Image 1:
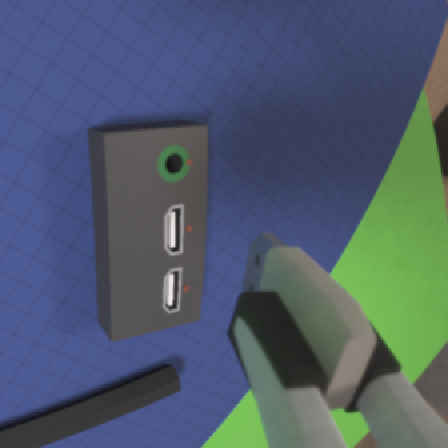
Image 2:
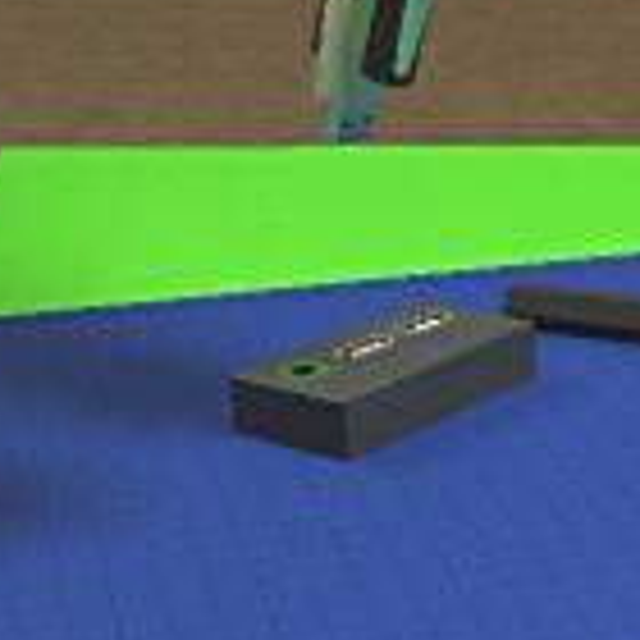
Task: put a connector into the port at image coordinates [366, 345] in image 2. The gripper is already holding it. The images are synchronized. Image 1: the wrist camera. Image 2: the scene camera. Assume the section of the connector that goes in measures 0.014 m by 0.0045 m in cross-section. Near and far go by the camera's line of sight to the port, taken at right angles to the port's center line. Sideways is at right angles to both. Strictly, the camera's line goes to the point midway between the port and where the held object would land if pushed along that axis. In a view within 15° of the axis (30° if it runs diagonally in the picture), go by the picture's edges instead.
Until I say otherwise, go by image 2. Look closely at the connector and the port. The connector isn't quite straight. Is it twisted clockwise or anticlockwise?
clockwise

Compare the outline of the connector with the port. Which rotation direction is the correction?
Counterclockwise

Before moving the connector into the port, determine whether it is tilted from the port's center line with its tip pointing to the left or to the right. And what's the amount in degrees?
left, 11 degrees

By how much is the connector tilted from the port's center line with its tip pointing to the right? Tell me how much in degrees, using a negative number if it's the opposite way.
-11

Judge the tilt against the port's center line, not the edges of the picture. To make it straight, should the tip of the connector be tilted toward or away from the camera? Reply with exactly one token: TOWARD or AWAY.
TOWARD

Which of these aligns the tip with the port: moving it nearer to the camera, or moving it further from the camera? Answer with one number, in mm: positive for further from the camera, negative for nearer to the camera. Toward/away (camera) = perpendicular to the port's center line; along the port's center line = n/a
14.7

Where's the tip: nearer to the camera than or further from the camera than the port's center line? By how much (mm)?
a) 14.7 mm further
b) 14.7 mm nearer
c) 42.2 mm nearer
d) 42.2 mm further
b

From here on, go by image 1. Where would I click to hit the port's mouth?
(174, 230)

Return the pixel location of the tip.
(255, 265)

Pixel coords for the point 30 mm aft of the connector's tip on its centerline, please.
(332, 355)

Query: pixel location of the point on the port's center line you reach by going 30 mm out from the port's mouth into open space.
(230, 268)

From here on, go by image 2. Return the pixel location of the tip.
(347, 137)

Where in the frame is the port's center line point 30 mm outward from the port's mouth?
(357, 215)

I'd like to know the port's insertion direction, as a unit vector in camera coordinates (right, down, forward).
[0.01, 0.91, 0.42]

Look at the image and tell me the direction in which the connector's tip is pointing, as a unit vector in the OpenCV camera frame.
[-0.20, 0.84, 0.51]

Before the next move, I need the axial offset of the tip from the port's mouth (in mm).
50.7 mm

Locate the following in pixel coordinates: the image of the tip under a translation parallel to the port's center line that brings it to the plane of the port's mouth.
(363, 366)

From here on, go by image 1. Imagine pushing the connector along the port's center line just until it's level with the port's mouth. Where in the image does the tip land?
(146, 198)

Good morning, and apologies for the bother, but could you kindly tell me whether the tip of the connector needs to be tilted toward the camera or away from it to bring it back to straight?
Toward
